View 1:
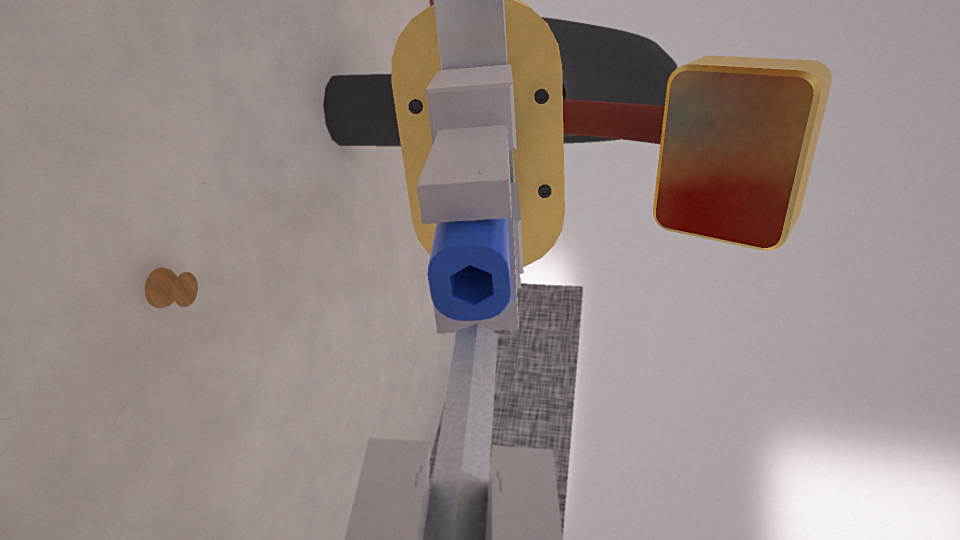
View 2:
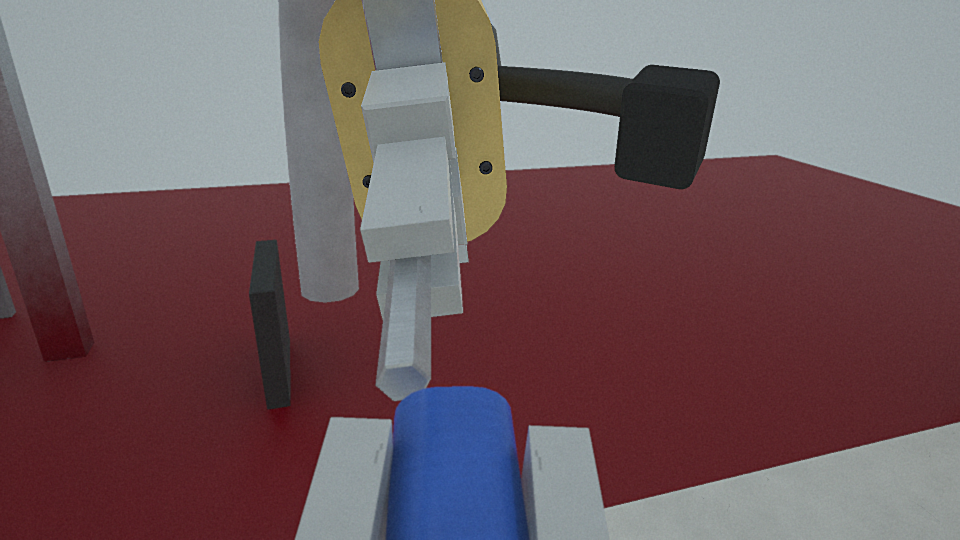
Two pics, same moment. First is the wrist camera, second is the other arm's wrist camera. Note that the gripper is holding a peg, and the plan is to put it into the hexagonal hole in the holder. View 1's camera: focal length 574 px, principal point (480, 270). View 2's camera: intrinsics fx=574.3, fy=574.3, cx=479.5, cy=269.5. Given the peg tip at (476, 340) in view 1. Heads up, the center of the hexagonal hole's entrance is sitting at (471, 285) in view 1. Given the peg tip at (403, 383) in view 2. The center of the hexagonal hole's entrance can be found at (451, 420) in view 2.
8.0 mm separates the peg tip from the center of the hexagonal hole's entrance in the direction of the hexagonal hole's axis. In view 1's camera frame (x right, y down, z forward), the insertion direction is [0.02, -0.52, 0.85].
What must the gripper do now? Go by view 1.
Swing the peg's rear end 2° right, pivoting on its leading end. Roll it 9° counterclockwise, as seen from its rear end. Move the peg 2 mm left and 8 mm towards the camera. Then push it straight in.
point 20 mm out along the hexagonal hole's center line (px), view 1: (467, 347)
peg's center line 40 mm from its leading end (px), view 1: (457, 518)
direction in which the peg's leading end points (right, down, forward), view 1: [0.06, -0.53, 0.85]
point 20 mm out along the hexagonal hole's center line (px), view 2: (449, 339)
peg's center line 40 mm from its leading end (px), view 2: (410, 263)
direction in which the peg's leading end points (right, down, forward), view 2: [0.07, 0.52, -0.85]
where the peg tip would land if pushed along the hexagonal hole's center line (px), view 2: (400, 419)
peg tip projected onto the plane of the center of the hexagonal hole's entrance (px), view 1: (477, 317)

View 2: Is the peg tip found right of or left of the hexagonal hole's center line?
left

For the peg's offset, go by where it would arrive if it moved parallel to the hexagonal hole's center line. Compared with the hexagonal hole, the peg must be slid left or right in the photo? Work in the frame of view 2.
Right
